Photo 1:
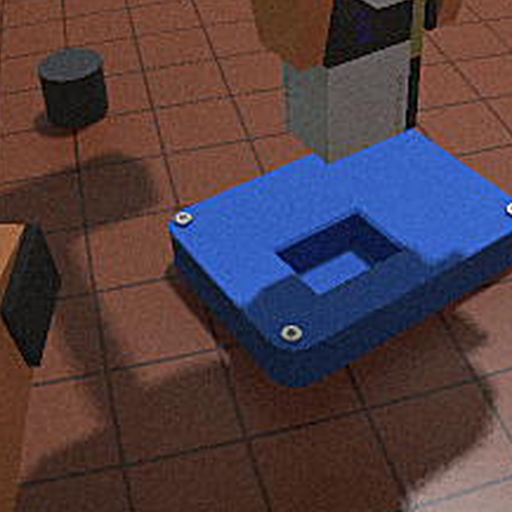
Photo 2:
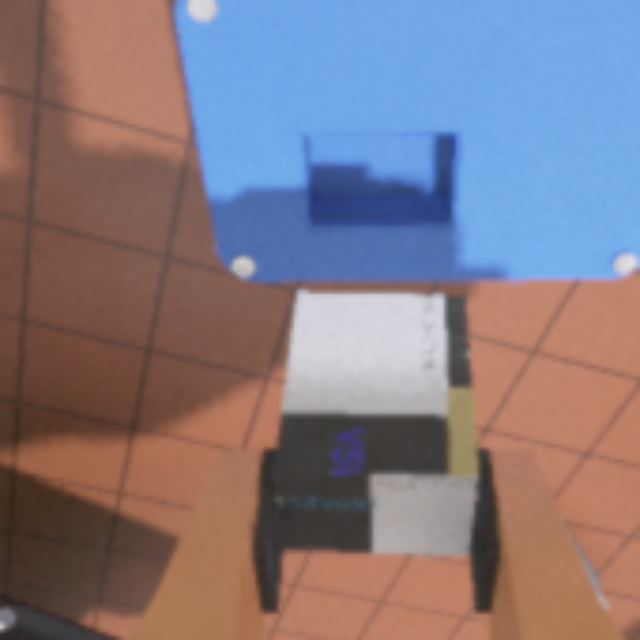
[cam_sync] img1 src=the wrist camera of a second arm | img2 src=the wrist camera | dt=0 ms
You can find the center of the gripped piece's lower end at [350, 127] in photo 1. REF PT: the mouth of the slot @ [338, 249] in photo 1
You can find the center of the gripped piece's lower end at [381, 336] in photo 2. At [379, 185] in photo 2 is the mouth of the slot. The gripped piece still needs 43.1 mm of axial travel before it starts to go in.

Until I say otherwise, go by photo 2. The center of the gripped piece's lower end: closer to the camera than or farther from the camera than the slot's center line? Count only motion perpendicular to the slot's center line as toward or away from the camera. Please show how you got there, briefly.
Photo 2: leading end at [381, 336], slot at [379, 185]
Photo 1: leading end at [350, 127], slot at [338, 249]
Let g be the gap along the axis, d the offset away from photo 2's camera, and s the offset to the right in photo 2
s ≈ 1.0 mm
In photo 2 it looks 25.3 mm out along the axis: 0.53 g + 0.85 d = 25.3
In photo 1 it looks 30.8 mm out along the axis: 0.74 g - 0.55 d + 0.4 s = 30.8
Solving: g = 43.2 mm, d = 2.8 mm
Final answer: farther

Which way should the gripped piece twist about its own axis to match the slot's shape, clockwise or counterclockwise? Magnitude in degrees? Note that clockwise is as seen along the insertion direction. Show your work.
Across its leading end, its midline runs from [301, 334] to [462, 337]
Matched to the slot, that would run from [301, 335] to [462, 336]
So it's rolled about 1° clockwise
Final answer: counterclockwise, 1°

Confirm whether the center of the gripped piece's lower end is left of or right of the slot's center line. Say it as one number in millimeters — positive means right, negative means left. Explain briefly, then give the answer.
Leading end at [381, 336], slot at [379, 185]
Gap along the axis ≈ 43.1 mm
Pushed straight in, it lands at [384, 196]
Its miss has a component of 5.1 px right
Scale that way ≈ 4.88 px/mm
Offset = 5.1 / 4.88 = 1.0 mm
Final answer: 1.0

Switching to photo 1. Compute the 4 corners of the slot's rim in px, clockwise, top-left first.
[274, 249], [356, 210], [402, 247], [318, 292]

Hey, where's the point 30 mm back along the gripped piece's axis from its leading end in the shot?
[353, 23]

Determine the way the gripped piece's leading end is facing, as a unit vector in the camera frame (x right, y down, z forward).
[-0.02, 0.80, 0.61]

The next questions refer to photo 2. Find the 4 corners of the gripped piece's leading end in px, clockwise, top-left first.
[298, 292], [466, 295], [459, 376], [304, 373]

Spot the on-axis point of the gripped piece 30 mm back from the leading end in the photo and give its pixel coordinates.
[376, 472]

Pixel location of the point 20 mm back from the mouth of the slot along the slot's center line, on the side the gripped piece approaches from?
[378, 243]

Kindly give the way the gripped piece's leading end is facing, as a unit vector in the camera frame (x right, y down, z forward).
[0.03, -0.71, 0.71]

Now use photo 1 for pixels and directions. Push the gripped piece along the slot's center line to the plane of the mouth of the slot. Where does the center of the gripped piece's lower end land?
[347, 252]
